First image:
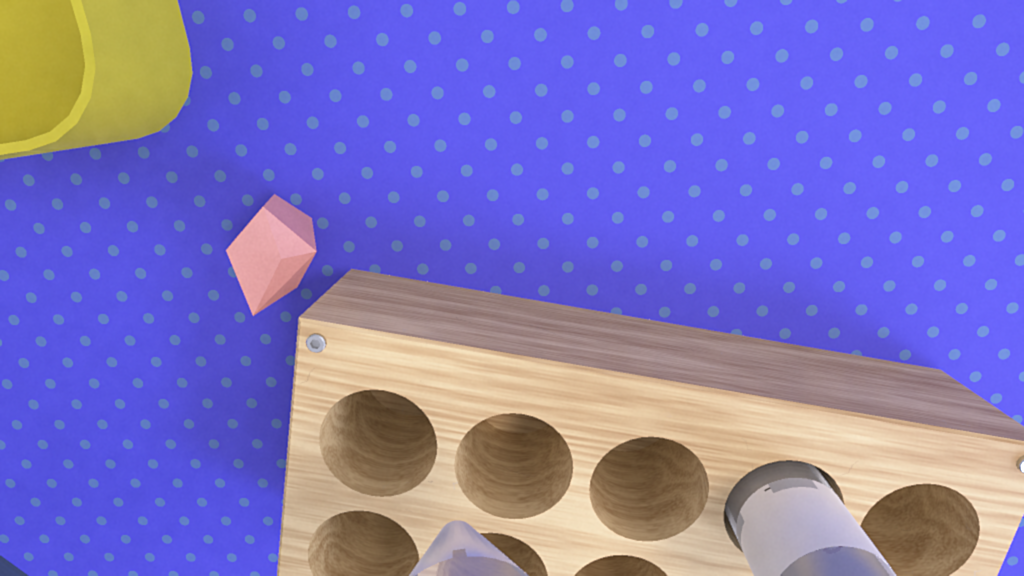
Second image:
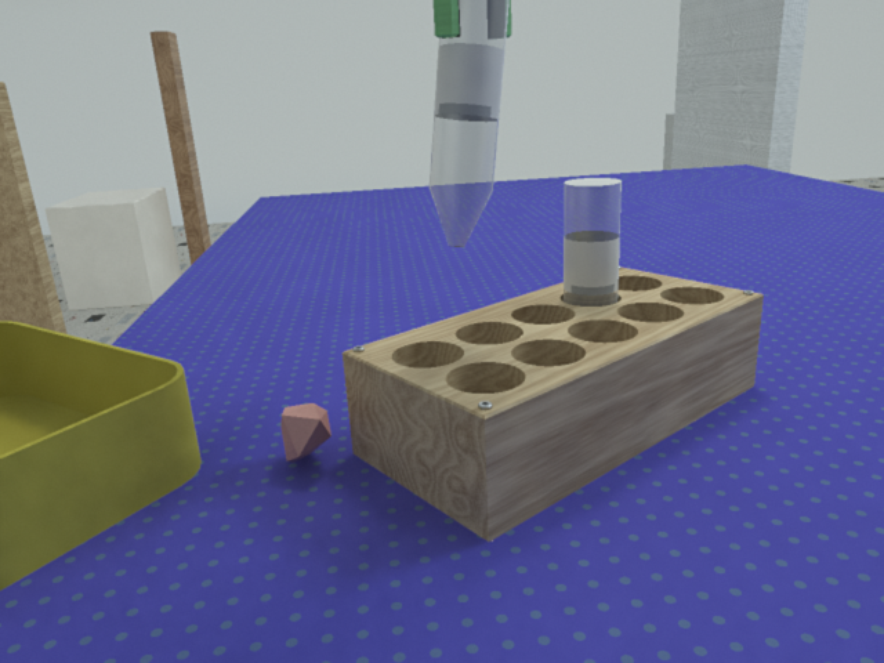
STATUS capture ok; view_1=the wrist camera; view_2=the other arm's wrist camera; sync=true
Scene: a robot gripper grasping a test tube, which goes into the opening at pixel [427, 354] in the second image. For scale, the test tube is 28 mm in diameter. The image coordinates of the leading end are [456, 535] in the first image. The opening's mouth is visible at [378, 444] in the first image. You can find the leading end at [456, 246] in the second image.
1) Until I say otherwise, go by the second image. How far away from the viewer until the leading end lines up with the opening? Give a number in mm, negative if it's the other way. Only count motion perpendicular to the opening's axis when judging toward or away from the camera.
-21.3

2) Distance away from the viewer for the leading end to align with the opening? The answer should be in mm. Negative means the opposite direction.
-21.3

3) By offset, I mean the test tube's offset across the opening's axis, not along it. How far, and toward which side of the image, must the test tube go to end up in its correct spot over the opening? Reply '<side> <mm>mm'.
left 15.2mm

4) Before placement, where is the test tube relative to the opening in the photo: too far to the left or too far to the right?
It's too far to the right.

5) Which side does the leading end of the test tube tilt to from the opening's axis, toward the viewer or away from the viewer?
Toward

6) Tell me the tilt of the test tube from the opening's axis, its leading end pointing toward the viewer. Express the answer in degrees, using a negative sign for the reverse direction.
8

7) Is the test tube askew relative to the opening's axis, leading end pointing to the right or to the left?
Left
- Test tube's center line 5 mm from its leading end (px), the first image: [458, 550]
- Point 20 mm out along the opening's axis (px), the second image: [425, 310]
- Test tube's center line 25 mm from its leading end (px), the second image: [460, 189]
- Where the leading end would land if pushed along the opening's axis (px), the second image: [460, 335]
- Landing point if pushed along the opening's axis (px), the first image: [475, 436]

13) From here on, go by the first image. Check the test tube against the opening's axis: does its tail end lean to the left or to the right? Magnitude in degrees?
10° right
